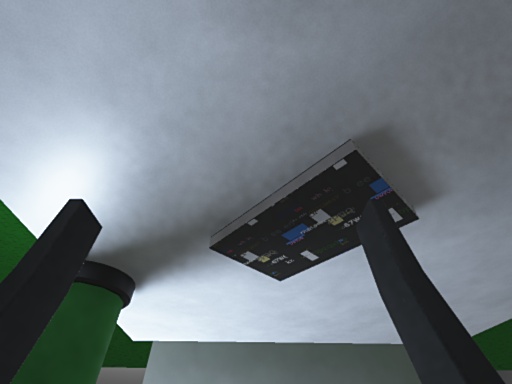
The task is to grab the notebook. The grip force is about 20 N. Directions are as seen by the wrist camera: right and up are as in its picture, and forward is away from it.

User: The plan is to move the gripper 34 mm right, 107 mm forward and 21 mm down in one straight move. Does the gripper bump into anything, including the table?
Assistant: Yes.

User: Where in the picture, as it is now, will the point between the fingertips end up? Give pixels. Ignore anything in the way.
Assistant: (283, 228)

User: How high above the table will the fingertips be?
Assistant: 4 mm

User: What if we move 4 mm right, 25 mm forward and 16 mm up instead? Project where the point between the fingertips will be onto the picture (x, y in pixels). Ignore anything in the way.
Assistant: (241, 177)

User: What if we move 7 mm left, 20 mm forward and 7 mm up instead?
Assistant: (217, 196)
